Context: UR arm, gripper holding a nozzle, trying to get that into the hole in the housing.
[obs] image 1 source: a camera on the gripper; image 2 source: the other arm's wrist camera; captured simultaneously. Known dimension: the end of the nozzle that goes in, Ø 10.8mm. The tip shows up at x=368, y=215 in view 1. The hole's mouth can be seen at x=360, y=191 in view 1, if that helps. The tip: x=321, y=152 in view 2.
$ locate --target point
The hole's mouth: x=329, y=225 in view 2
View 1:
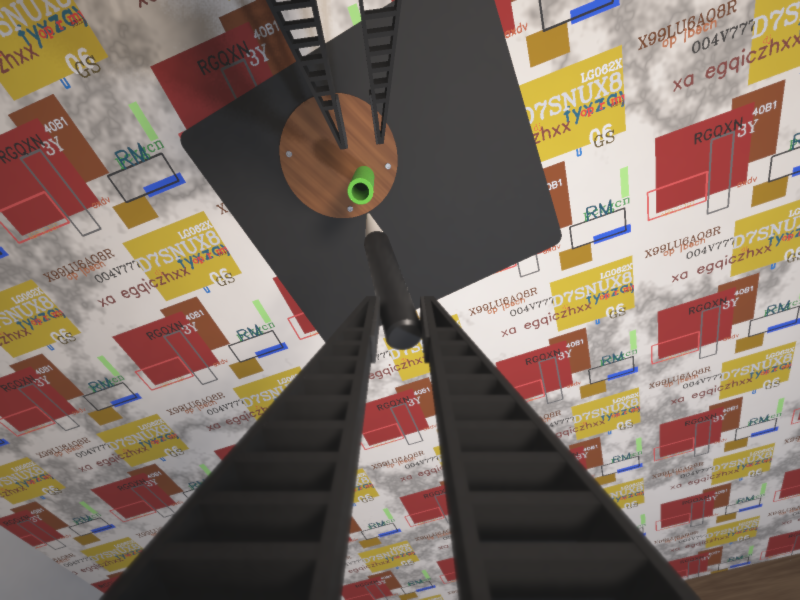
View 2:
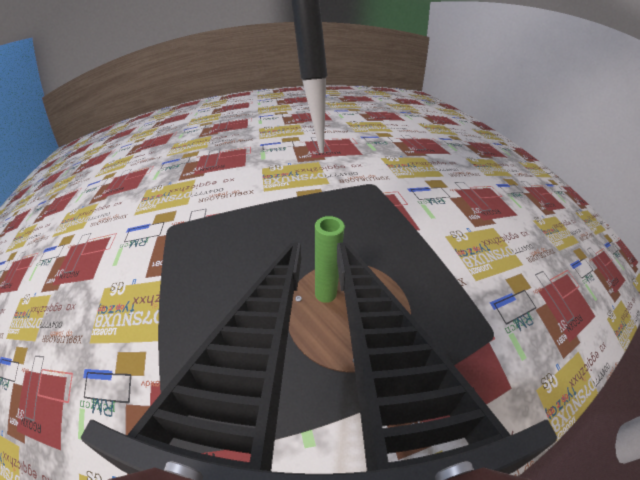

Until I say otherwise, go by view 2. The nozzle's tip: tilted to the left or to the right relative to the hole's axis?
Right

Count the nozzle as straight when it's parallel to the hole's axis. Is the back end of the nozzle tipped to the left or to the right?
left

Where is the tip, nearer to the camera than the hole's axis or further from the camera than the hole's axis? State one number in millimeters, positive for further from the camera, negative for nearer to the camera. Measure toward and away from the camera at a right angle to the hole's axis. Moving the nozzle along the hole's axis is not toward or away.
6.0

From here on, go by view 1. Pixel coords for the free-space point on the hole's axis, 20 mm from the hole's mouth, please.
x=358, y=197

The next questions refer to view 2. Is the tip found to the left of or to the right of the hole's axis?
Left

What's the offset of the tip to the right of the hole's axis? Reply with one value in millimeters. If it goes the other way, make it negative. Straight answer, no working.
-5.6

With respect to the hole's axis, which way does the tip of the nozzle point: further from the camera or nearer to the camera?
Nearer

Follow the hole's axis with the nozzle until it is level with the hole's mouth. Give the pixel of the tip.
x=320, y=218

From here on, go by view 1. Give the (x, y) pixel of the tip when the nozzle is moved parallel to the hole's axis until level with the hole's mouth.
x=369, y=200

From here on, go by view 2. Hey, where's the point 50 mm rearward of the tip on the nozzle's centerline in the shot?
x=311, y=52

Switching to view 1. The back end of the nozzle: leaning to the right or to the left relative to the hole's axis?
Right
